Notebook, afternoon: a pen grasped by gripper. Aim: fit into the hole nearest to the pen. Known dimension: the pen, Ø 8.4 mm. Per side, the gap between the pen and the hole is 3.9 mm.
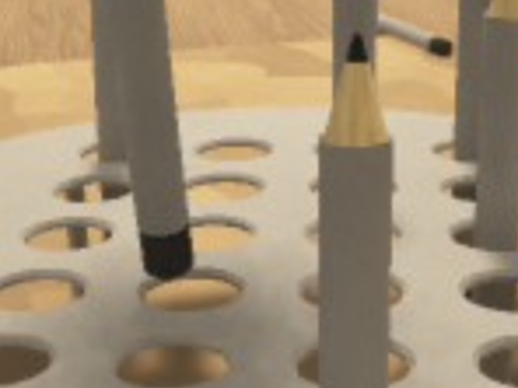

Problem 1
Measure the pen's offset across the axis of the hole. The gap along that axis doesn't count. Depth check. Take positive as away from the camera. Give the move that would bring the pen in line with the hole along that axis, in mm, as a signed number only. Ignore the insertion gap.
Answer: -4

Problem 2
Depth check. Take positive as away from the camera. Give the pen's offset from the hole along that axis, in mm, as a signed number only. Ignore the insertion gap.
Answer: +4

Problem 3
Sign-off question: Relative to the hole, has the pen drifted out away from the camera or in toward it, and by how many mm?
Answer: Out away from the camera, 4 mm

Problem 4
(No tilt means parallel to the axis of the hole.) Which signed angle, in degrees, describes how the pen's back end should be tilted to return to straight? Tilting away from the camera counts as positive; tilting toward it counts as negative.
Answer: +12°

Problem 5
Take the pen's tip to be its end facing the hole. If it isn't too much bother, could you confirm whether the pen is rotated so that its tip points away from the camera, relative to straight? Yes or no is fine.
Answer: Yes

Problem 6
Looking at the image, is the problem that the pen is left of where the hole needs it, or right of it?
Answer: It's left of it.

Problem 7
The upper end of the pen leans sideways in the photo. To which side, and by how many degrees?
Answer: Left, 4°

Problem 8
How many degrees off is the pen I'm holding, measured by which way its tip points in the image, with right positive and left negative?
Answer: 4°
